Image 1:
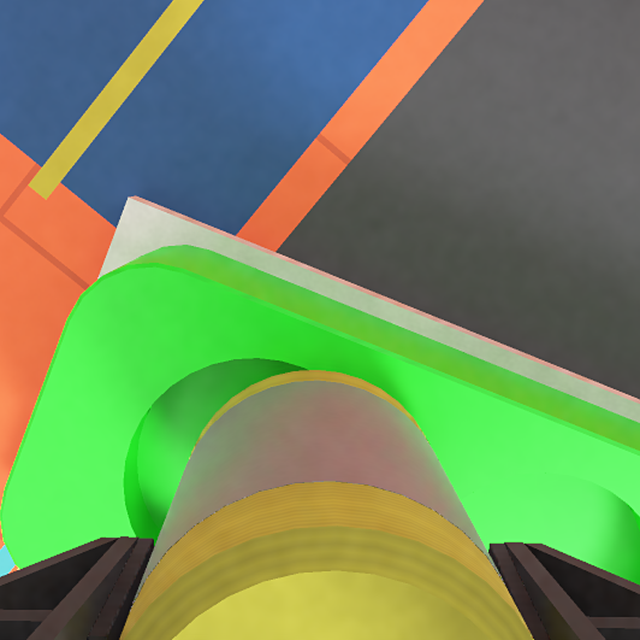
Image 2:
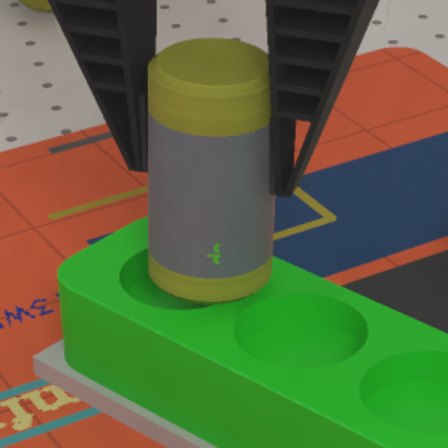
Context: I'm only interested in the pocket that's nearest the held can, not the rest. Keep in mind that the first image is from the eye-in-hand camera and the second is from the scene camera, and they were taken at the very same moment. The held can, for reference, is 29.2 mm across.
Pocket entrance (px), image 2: [183, 274]

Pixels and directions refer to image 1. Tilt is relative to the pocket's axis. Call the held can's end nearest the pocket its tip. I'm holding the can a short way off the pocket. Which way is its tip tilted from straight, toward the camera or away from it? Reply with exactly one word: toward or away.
away
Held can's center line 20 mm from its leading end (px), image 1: [316, 554]
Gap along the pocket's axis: 0.10 cm

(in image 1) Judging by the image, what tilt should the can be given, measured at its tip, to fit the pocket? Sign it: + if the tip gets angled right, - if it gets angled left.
1.8°

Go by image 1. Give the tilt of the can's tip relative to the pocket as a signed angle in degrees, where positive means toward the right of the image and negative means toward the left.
-1.8°
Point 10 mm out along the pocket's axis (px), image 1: [247, 517]
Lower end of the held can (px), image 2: [209, 276]
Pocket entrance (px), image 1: [254, 486]
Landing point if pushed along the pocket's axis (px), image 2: [209, 279]
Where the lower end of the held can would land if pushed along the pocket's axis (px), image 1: [312, 487]
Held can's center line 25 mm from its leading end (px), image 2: [211, 182]
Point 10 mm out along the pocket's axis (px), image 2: [182, 238]
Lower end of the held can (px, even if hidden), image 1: [312, 490]

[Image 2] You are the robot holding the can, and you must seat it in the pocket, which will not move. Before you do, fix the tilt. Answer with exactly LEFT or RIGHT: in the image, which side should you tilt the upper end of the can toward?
LEFT

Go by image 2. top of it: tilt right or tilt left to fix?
left
